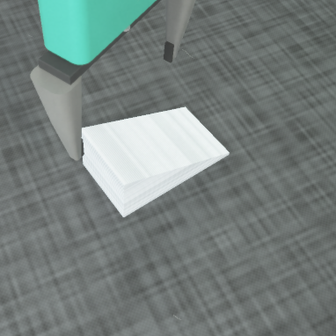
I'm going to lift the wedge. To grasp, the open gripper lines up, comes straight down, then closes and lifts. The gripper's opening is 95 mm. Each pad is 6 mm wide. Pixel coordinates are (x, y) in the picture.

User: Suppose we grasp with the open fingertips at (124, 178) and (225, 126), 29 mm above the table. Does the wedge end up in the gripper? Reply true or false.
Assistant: false
